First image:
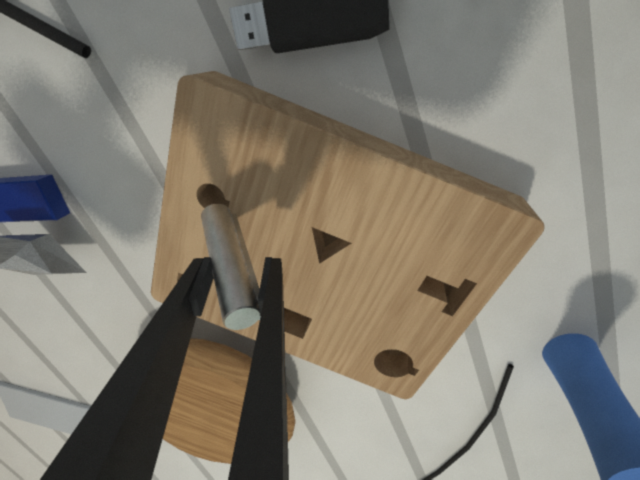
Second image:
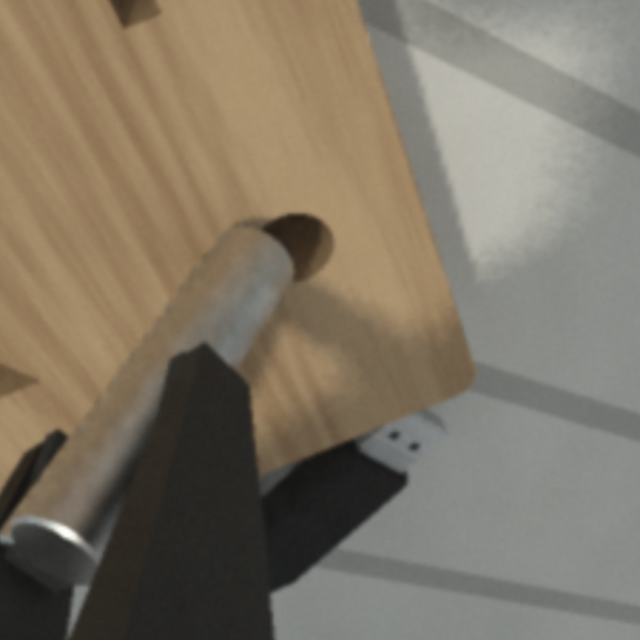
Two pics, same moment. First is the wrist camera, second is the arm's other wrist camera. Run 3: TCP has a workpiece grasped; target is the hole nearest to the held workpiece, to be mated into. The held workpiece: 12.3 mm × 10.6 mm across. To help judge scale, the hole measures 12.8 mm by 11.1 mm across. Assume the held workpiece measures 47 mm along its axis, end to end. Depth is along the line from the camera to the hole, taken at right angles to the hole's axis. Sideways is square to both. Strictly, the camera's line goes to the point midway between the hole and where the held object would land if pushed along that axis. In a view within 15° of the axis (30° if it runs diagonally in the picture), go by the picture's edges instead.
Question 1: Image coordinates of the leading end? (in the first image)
[215, 214]

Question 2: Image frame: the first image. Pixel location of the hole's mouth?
[210, 197]

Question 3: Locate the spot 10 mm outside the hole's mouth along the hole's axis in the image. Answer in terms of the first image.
[197, 208]

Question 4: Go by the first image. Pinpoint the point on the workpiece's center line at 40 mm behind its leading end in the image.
[237, 300]

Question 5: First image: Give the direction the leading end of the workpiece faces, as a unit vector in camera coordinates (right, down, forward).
[-0.35, -0.67, 0.66]

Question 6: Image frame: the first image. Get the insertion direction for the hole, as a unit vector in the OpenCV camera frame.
[0.18, -0.47, 0.86]

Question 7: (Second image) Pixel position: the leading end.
[256, 258]

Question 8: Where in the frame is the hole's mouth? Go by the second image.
[293, 248]

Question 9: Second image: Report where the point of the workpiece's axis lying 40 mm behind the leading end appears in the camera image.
[91, 501]

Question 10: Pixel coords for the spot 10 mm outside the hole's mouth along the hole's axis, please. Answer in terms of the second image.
[308, 293]

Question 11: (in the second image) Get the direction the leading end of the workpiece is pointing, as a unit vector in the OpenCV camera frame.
[0.35, -0.67, 0.66]

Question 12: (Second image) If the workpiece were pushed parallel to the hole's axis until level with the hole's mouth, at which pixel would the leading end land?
[251, 241]

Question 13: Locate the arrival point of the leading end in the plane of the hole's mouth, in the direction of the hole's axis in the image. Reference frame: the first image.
[220, 210]

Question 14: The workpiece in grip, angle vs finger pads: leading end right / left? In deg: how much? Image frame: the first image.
Left, 20°

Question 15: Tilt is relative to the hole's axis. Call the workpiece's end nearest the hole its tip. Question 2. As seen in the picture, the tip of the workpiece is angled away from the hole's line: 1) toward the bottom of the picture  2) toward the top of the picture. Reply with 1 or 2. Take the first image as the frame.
2

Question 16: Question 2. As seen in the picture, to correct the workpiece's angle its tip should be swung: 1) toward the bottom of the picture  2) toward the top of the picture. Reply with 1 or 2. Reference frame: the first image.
1

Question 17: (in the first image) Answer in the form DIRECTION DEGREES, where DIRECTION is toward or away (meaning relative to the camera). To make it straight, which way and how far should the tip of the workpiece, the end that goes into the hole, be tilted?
toward 14

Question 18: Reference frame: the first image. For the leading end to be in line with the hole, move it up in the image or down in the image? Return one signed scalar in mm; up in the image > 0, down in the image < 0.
6
